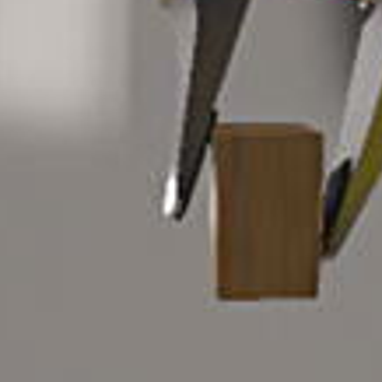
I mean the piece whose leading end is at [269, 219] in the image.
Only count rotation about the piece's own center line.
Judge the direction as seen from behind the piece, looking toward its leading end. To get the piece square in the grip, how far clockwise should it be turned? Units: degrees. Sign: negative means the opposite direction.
-20
